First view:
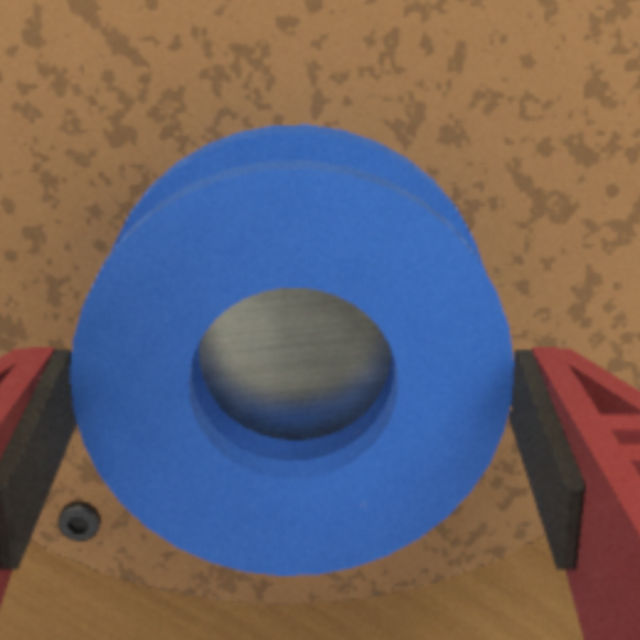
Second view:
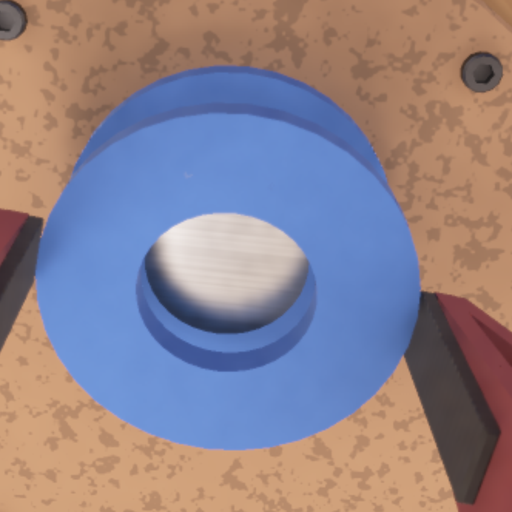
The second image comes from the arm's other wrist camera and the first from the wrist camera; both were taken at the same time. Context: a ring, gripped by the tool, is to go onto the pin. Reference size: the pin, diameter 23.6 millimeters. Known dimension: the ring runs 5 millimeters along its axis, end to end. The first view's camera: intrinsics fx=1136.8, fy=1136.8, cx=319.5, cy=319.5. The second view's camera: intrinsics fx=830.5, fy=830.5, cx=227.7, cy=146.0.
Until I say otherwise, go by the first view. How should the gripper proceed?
It's lined up and straight, so slide it straight on.
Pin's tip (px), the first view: (295, 355)
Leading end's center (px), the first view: (293, 370)
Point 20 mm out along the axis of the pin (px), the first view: (294, 432)
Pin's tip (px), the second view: (226, 262)
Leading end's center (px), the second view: (227, 278)
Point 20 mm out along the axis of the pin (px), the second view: (222, 339)
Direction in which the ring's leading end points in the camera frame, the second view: [0.05, -0.35, 0.93]
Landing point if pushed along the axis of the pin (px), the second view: (228, 263)
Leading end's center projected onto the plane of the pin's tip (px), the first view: (293, 355)
